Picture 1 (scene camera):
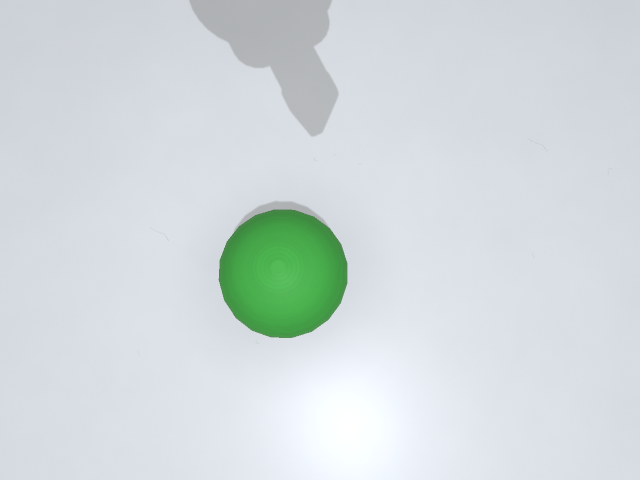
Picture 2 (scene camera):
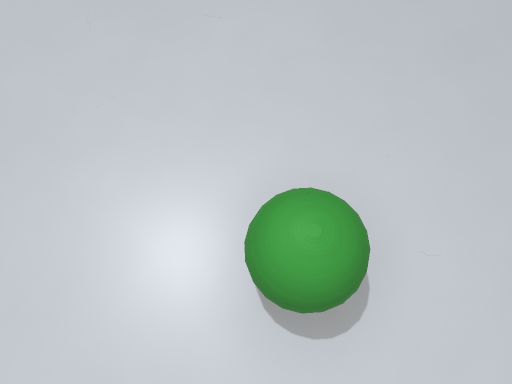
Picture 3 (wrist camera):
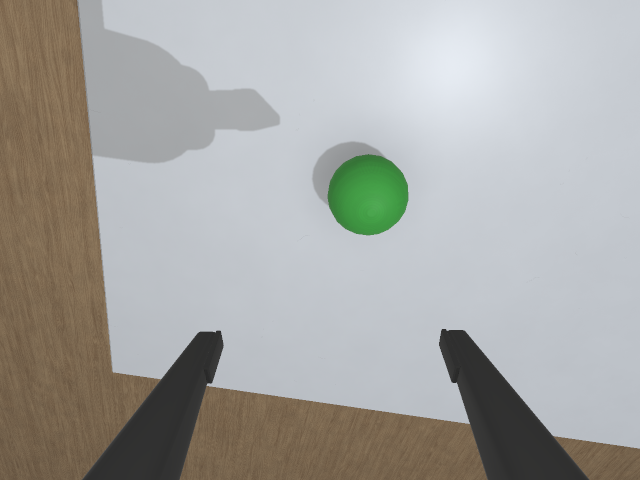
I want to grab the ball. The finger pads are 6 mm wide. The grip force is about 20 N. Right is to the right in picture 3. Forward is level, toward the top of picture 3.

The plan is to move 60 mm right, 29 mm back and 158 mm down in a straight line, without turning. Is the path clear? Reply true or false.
false
